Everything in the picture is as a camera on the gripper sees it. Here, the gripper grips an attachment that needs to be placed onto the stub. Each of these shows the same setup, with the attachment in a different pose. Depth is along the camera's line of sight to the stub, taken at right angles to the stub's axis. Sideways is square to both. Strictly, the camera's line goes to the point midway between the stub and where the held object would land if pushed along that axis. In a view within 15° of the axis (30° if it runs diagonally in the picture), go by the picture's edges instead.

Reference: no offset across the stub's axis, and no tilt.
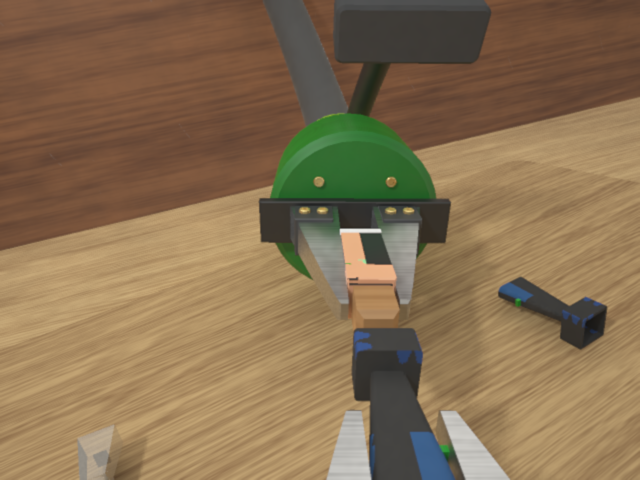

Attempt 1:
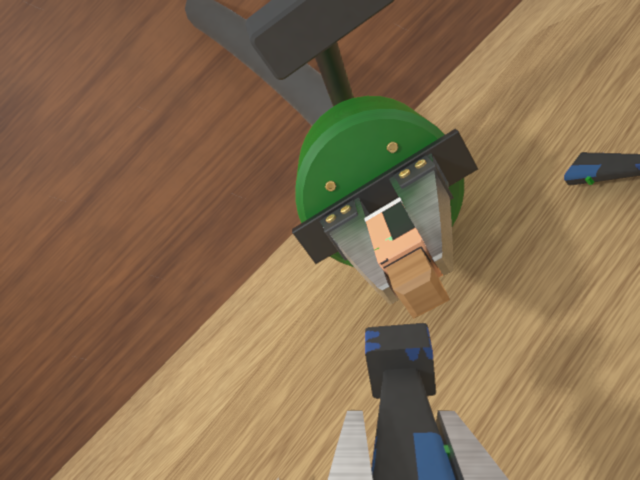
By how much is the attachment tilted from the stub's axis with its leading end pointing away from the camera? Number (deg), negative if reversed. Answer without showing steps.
-1.3
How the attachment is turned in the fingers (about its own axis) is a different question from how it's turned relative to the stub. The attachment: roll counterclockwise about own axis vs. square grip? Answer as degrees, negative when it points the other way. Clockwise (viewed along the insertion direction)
10.9
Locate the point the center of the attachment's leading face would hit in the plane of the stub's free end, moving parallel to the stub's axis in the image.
(390, 320)
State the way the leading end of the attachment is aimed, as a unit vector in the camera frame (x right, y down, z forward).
[0.10, -0.46, 0.88]

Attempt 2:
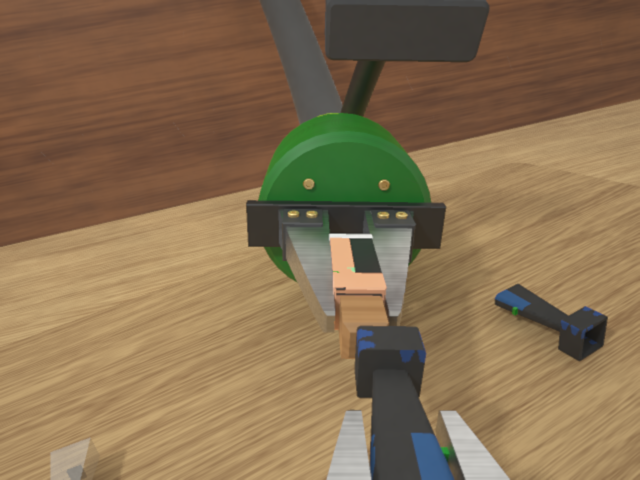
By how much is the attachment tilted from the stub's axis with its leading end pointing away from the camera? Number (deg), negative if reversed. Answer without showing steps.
-1.7
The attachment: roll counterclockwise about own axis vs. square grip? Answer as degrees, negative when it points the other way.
0.0
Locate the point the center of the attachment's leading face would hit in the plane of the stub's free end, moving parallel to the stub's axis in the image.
(384, 346)
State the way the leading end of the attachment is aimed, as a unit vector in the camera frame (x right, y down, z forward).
[0.02, -0.44, 0.90]

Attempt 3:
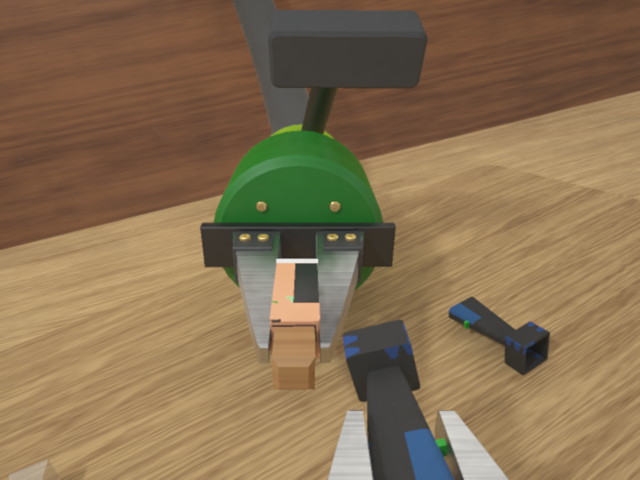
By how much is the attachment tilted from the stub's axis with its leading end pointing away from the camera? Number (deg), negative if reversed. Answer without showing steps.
-2.1
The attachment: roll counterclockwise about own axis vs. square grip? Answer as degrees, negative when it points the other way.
15.8
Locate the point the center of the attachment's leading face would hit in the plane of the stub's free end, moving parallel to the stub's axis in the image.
(376, 342)
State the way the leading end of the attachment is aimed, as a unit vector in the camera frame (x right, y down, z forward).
[-0.03, -0.46, 0.89]

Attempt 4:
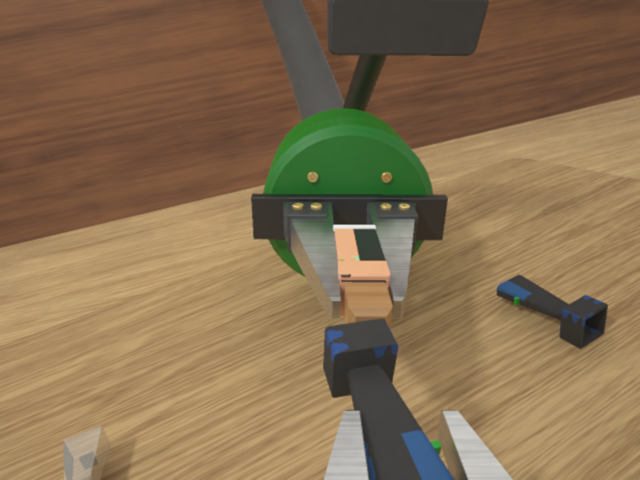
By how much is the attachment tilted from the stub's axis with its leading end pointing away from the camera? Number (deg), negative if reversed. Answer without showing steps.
-10.3
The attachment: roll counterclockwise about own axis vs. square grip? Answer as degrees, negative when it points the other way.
-0.9
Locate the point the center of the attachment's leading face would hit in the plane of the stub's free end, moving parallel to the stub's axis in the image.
(351, 329)
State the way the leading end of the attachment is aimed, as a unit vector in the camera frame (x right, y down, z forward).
[-0.22, -0.52, 0.83]

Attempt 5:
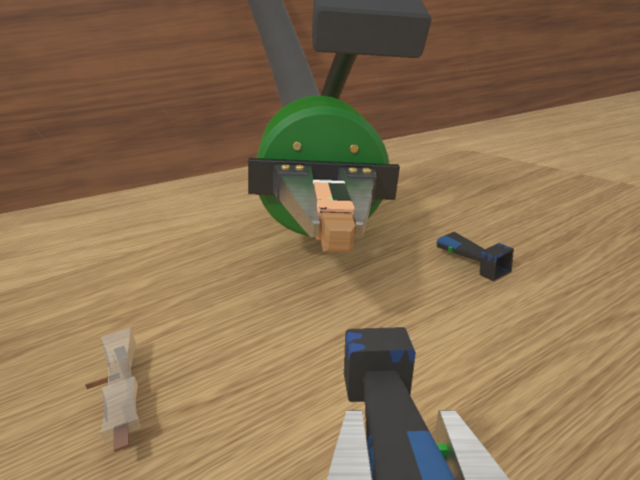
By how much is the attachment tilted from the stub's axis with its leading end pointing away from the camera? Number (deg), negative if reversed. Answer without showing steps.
0.0
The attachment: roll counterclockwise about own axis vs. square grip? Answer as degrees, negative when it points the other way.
0.0
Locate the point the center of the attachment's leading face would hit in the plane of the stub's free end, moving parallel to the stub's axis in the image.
(344, 244)
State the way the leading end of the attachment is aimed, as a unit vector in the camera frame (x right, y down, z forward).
[-0.06, -0.41, 0.91]

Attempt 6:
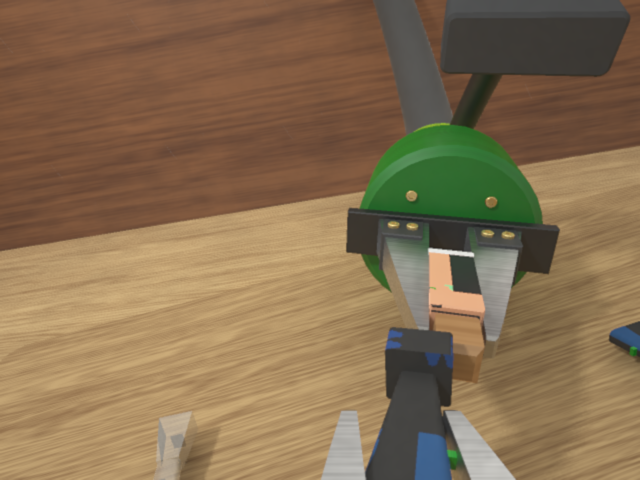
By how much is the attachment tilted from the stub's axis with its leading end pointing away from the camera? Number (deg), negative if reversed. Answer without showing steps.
-0.1
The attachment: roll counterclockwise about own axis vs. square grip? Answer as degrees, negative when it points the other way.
5.5
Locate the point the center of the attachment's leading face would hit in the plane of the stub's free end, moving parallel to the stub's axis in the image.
(420, 352)
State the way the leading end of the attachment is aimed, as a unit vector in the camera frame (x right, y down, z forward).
[0.27, -0.39, 0.88]
